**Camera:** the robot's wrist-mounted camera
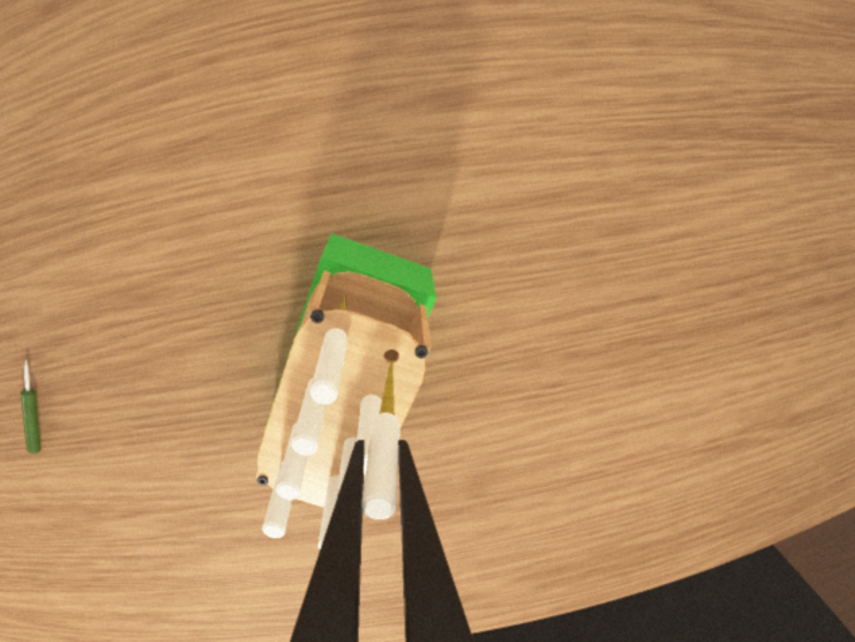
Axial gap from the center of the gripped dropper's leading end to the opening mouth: 2.5 mm
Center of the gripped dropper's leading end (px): [391, 362]

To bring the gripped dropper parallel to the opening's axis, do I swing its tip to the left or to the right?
Left

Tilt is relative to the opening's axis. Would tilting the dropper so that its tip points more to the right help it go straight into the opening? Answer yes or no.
no
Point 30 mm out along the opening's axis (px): [390, 398]
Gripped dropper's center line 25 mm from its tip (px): [388, 394]
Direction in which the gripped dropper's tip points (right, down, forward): [0.06, -0.36, 0.93]
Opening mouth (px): [391, 356]

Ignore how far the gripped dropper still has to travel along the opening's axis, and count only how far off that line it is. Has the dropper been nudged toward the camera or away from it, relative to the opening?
Away from it

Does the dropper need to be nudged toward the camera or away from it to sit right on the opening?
Toward it

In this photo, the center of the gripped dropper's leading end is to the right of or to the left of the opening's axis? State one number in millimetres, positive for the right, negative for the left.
0.0
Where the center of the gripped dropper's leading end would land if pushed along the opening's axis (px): [391, 359]
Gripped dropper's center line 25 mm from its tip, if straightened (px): [390, 397]

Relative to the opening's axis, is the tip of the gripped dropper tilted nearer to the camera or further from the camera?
Further

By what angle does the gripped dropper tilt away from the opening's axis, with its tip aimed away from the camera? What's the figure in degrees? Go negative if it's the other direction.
2.2
